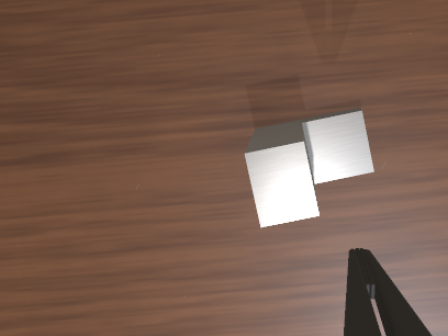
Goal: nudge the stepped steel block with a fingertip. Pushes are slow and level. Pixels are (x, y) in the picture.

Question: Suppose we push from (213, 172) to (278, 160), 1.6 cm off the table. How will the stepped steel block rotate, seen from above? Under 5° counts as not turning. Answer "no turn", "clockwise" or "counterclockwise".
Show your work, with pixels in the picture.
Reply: In the picture, it goes mostly right.
The center of mass is at (295, 162). Projected to the push's height, it's at (295, 157).
The push's line passes through the center of mass.
Pushing right, through the center of mass, slides it with almost no turn.
Answer: no turn
